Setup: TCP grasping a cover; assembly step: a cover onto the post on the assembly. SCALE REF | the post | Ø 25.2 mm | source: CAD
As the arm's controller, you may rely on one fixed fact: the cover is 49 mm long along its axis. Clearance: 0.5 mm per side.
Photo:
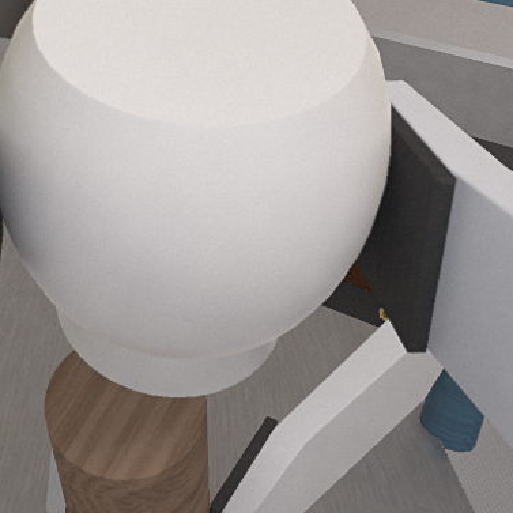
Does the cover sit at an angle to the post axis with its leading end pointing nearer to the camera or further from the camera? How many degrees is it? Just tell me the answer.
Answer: 0 degrees
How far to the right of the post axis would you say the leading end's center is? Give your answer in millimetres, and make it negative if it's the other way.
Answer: 8
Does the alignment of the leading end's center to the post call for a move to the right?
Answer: no
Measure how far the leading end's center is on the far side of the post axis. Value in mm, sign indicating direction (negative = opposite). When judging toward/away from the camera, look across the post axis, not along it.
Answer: 4
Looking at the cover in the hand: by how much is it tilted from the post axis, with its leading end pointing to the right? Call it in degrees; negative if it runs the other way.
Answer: -6
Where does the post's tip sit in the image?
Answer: (124, 401)
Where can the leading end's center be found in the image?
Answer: (167, 297)
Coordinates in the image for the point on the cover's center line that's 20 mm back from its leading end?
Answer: (177, 201)
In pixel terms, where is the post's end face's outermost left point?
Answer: (44, 407)
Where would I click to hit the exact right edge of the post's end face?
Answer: (205, 395)
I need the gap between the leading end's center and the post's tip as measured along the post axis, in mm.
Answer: 19
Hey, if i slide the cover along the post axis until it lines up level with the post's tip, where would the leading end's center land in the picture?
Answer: (172, 372)
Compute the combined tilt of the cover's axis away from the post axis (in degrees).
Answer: 6
